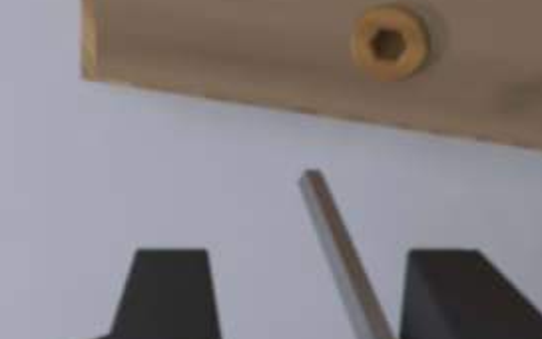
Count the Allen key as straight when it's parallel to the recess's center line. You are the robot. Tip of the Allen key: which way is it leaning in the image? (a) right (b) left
b
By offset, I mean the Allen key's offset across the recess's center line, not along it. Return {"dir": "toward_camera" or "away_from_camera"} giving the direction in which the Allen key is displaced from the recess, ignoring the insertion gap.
{"dir": "away_from_camera"}
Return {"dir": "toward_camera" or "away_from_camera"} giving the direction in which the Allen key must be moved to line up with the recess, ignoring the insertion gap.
{"dir": "toward_camera"}
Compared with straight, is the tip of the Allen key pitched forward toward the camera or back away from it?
The tip is pitched back away from the camera.
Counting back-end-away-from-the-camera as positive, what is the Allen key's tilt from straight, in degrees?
-15 degrees
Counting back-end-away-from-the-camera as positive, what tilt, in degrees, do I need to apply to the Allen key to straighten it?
15 degrees
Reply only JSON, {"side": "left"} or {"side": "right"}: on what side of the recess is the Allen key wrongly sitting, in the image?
{"side": "left"}
